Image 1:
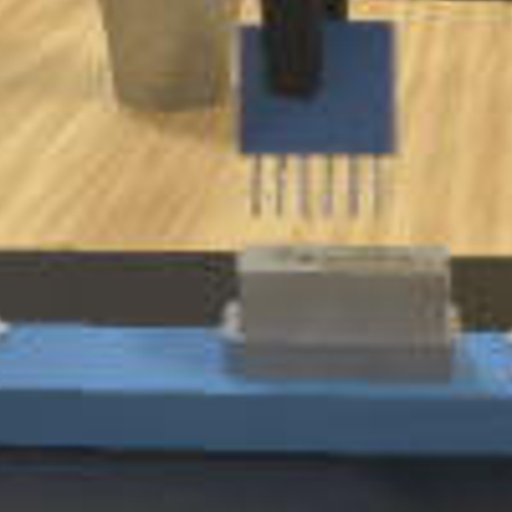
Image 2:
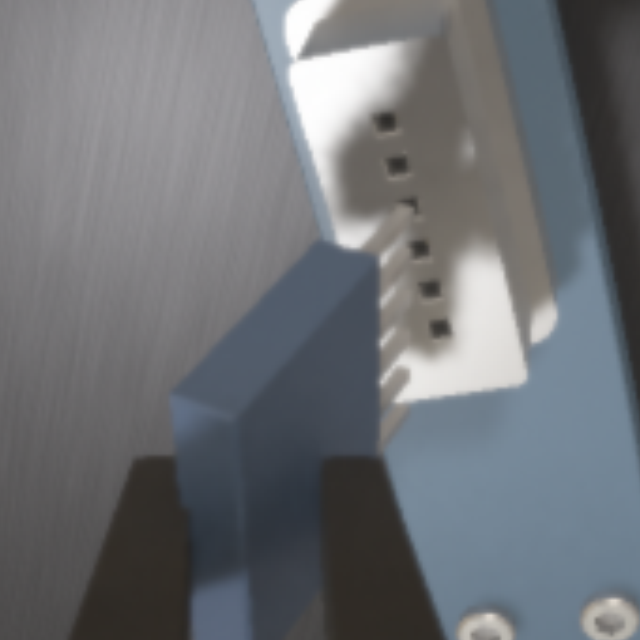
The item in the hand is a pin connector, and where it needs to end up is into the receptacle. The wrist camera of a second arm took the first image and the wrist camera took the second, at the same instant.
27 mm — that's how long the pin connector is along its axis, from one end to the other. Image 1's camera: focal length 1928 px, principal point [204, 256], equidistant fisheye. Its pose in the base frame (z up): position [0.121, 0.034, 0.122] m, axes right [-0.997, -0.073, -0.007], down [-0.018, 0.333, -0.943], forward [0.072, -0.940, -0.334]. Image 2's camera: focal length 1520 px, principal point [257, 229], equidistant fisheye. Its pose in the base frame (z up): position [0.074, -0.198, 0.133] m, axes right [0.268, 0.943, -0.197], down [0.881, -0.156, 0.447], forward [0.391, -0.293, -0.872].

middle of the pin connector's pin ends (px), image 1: [316, 216]
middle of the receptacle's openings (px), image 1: [343, 258]
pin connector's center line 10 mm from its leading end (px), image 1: [316, 144]
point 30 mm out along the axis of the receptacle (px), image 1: [346, 48]
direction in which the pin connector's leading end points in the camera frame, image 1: [-0.01, 1.00, 0.00]
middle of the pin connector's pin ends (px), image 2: [405, 315]
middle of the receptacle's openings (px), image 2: [413, 230]
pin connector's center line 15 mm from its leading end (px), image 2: [306, 435]
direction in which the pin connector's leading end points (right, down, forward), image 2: [0.50, -0.48, 0.72]
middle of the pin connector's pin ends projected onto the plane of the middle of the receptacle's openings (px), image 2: [413, 277]
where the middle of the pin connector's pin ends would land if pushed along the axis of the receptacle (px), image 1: [315, 255]
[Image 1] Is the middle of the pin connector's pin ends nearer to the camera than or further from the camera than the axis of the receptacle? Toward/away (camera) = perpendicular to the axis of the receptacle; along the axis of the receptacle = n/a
further
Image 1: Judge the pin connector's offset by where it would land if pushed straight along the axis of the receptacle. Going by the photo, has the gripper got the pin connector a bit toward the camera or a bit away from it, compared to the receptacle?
A bit away from the camera, 0.9 mm.
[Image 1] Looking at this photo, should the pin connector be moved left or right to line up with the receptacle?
It should be moved right.
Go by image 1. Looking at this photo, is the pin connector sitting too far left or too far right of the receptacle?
It's sitting too far left.
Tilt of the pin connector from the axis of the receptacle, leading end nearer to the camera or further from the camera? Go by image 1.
nearer
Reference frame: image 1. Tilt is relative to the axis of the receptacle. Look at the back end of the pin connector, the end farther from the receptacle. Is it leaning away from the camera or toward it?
Away
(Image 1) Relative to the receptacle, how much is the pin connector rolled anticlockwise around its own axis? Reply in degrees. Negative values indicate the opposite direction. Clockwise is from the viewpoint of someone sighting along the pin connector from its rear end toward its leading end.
-16
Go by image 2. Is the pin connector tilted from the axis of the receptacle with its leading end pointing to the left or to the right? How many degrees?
17° right
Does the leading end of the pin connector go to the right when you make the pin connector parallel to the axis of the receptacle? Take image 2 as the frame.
no
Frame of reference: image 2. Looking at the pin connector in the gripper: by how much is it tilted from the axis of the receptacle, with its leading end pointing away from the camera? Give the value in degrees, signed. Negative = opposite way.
-9
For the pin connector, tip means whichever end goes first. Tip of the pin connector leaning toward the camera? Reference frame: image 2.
Yes
